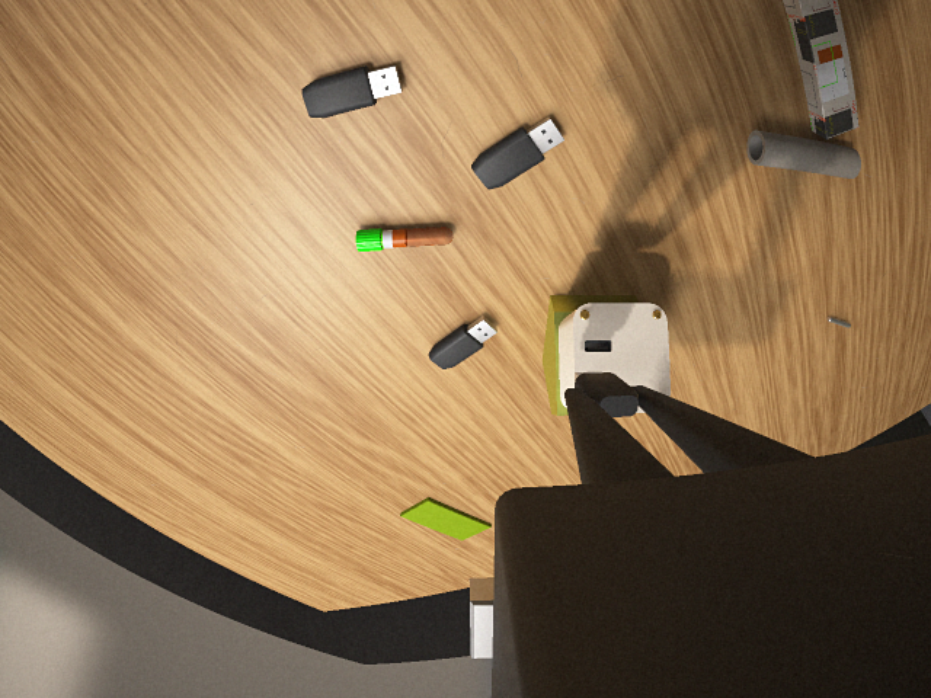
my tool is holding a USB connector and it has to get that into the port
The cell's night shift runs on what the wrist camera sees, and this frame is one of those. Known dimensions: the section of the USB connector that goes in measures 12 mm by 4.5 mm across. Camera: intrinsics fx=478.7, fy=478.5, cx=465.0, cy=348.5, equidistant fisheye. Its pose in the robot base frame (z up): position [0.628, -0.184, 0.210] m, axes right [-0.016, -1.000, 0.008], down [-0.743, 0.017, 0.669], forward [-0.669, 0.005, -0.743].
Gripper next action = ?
Tilt the USB connector's tail end 16° toward the top of the picture, pivoting on its tip. Shift the USB connector 7.9 mm right and 14.0 mm toward the top of the picture. Then push it straight in.

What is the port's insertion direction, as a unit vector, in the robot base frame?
[-0.73, 0.00, -0.68]

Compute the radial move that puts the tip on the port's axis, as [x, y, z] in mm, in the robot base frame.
[9.5, -8.2, -10.1]

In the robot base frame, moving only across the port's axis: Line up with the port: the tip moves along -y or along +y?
-y
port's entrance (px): [598, 346]
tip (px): [588, 376]
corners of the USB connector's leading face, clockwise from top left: [574, 372], [602, 371], [601, 381], [574, 382]
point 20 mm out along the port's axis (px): [611, 341]
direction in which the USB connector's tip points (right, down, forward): [-0.01, -0.19, 0.98]
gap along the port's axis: 11.9 mm
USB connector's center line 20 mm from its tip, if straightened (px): [601, 375]
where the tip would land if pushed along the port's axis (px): [581, 377]
